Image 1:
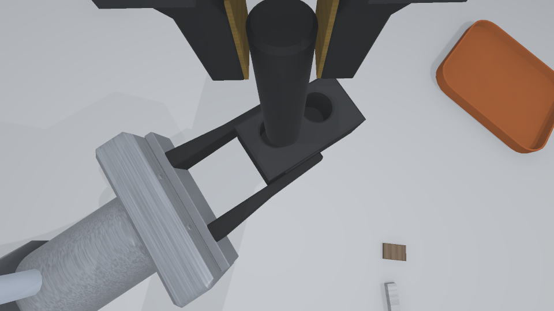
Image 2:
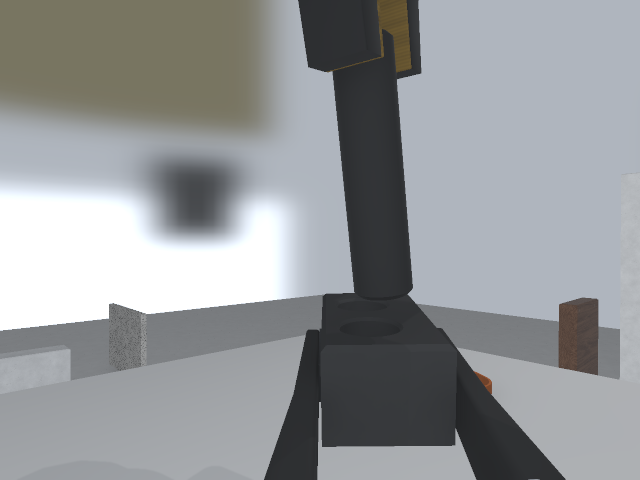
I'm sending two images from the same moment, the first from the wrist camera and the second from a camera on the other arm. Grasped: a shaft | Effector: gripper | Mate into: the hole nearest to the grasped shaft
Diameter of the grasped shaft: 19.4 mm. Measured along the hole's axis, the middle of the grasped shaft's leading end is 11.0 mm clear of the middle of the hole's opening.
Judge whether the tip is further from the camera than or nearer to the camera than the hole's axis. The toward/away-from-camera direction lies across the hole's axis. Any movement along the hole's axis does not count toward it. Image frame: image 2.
Further

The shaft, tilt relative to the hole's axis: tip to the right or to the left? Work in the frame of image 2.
Right

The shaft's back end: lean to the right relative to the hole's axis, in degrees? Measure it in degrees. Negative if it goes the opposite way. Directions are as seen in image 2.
-5

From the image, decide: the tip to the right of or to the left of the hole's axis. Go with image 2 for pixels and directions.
Right

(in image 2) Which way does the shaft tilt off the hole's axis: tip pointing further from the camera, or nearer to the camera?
Further

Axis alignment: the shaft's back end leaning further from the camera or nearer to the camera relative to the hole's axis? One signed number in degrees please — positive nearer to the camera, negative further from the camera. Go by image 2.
+3
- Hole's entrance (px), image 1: (276,130)
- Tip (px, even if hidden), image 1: (283,130)
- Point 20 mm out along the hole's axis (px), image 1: (278,118)
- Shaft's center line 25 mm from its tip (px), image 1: (283,111)
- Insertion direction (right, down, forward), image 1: [-0.08, 0.23, 0.97]
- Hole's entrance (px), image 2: (369,326)
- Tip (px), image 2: (383,293)
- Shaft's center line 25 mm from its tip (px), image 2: (377,219)
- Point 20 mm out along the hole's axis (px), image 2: (369,267)
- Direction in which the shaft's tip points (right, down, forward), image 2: [0.11, 0.98, 0.15]
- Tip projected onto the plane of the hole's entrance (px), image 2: (383,325)
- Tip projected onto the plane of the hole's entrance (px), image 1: (281,136)
